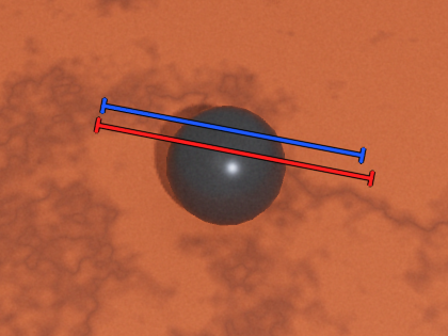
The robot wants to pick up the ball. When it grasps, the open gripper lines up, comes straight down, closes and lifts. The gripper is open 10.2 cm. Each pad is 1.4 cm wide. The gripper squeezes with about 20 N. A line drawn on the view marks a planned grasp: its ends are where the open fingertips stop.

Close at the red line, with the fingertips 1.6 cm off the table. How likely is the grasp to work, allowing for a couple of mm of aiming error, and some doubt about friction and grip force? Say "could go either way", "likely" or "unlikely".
likely
